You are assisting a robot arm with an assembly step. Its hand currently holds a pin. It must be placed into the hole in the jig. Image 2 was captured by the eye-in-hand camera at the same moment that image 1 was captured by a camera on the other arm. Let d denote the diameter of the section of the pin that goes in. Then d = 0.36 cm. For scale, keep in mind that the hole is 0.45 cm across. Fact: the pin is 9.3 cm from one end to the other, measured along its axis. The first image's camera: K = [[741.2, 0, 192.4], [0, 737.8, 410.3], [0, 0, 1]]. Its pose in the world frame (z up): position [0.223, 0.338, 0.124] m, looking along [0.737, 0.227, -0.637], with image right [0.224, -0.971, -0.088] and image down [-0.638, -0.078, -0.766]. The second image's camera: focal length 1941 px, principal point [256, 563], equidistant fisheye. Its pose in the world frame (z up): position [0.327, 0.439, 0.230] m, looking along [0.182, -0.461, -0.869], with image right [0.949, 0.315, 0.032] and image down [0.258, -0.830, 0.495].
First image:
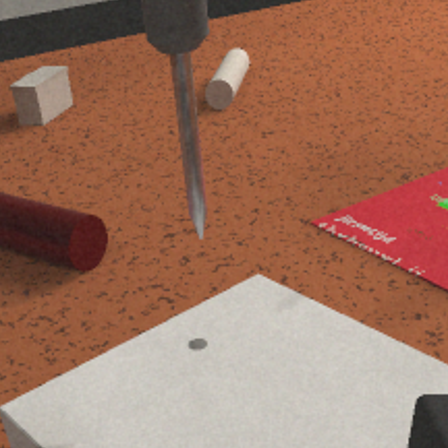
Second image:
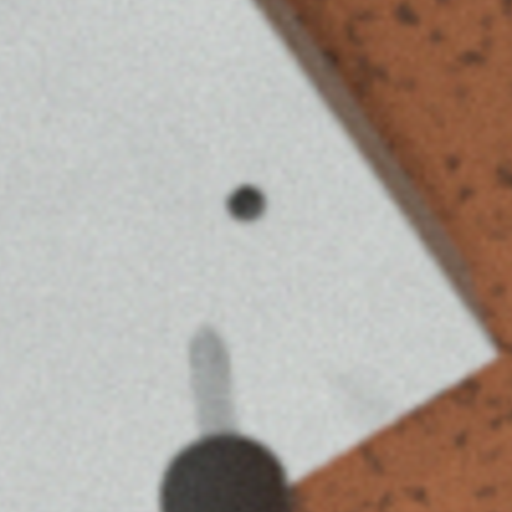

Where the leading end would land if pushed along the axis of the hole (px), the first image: [211, 354]

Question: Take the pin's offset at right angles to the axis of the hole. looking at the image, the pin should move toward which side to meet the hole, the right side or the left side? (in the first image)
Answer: the left side

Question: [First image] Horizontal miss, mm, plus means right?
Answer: 2.8 mm
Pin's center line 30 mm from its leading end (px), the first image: [182, 75]
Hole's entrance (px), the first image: [197, 344]
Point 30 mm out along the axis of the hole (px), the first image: [185, 219]
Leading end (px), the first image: [201, 238]
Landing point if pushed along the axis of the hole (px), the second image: [203, 226]

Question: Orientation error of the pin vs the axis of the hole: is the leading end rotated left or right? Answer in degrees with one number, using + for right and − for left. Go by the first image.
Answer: 1.3
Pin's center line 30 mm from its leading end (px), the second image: [221, 458]

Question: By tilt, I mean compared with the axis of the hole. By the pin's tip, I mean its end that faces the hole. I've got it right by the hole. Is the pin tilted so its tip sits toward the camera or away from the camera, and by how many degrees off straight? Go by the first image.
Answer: Tip toward the camera, 1.8°

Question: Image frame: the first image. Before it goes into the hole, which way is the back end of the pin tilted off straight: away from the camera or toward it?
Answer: The back end is tilted 1.8° away from the camera.

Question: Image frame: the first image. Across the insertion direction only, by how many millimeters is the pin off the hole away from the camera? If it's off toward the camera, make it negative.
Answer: -4.6 mm

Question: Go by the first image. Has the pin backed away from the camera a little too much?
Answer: No
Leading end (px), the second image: [205, 324]
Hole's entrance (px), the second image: [246, 203]
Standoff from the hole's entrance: 27.9 mm
